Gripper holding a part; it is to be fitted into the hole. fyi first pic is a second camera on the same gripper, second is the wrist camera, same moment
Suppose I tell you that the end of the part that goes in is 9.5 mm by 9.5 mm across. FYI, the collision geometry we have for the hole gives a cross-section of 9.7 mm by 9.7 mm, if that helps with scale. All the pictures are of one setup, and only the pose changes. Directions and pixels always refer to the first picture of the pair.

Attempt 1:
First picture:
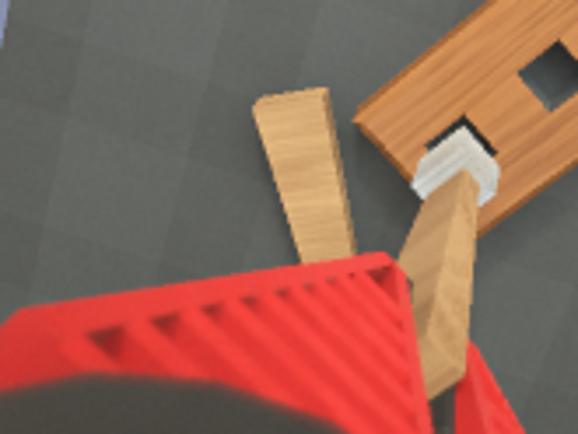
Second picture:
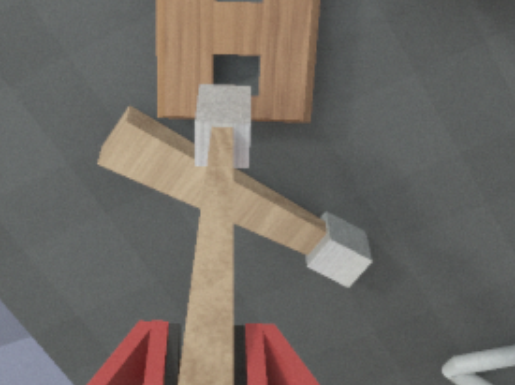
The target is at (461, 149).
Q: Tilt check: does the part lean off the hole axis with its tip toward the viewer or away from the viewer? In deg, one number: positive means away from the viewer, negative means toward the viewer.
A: -1
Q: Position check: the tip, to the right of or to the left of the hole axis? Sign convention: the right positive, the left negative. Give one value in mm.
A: +0.2
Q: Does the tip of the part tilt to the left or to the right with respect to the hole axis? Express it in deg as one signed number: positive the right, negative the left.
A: +3

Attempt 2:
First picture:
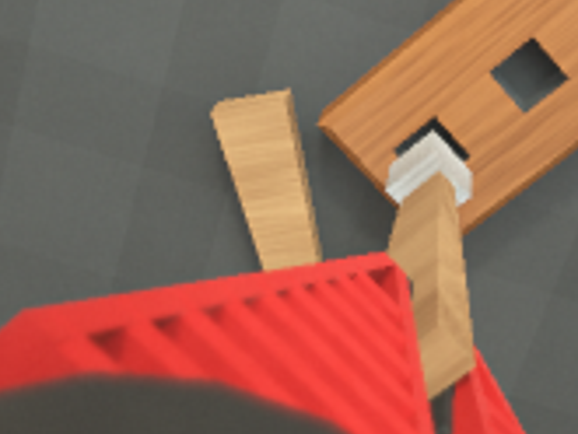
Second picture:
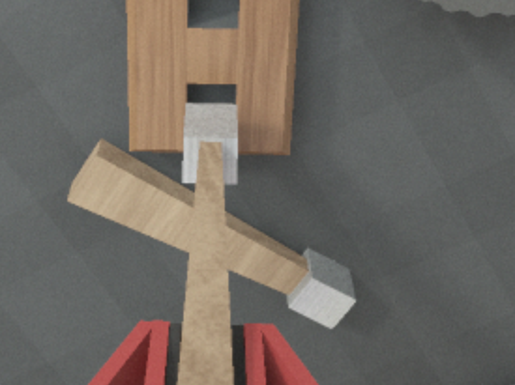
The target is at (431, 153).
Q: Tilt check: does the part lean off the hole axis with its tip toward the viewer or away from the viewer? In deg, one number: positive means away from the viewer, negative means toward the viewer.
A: 0
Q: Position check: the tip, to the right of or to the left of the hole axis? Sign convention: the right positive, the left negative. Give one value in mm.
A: 0.0
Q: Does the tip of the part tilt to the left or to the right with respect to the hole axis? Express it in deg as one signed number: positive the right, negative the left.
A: 0

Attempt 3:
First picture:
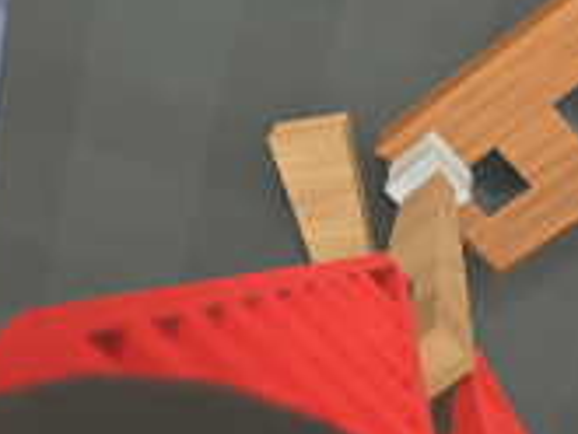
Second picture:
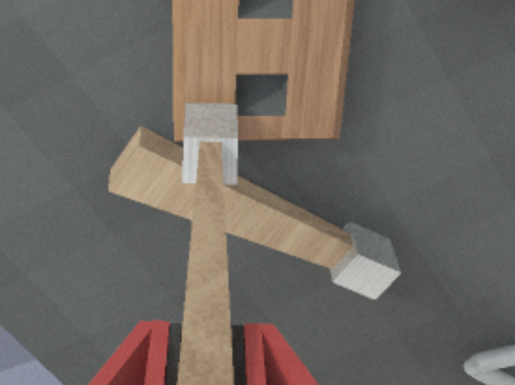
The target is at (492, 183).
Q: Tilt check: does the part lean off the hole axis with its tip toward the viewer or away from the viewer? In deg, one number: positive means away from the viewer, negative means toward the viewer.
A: +7
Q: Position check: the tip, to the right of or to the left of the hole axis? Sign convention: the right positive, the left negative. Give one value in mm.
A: -10.6
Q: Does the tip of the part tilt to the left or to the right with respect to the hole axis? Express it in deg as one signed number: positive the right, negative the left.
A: -2

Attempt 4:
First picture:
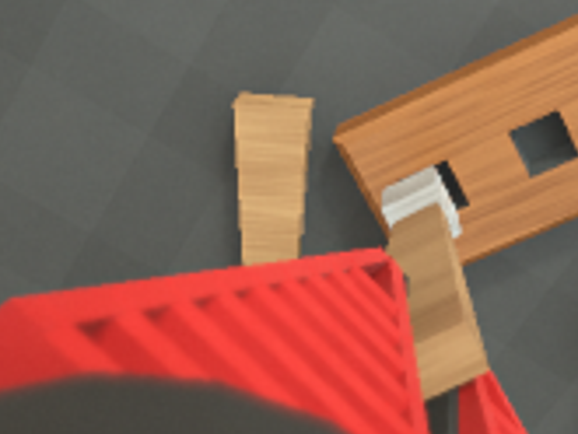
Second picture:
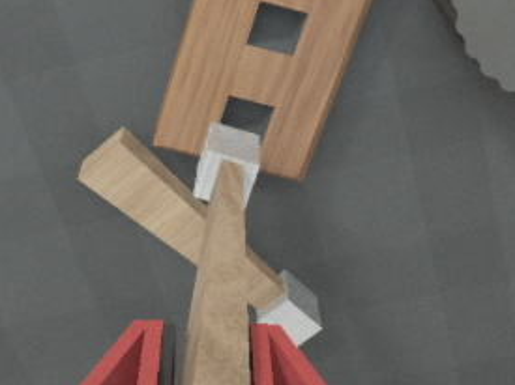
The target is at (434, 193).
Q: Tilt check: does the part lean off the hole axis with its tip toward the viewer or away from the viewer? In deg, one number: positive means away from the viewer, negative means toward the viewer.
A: +7
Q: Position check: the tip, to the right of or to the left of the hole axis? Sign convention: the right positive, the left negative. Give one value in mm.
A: -2.2
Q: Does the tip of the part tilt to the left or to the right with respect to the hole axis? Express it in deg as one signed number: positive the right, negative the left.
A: -2

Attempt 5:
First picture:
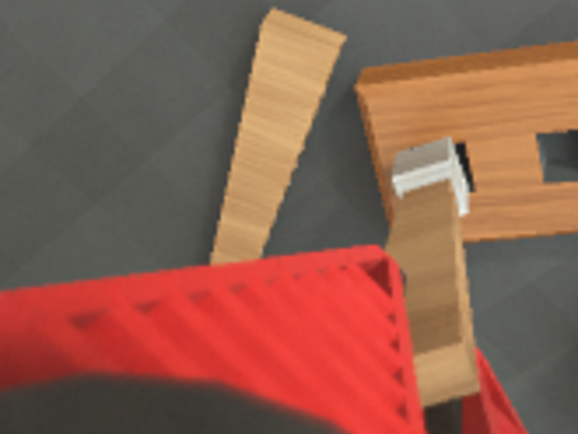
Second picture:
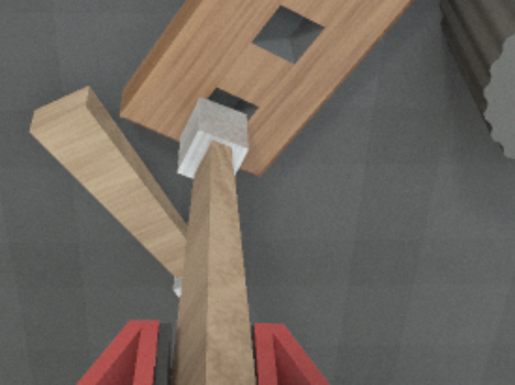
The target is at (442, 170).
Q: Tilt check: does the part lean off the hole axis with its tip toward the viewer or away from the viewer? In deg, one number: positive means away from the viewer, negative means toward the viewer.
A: +9
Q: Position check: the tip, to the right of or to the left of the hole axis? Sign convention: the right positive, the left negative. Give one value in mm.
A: -1.7
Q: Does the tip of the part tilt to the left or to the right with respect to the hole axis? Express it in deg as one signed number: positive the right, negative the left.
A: -4
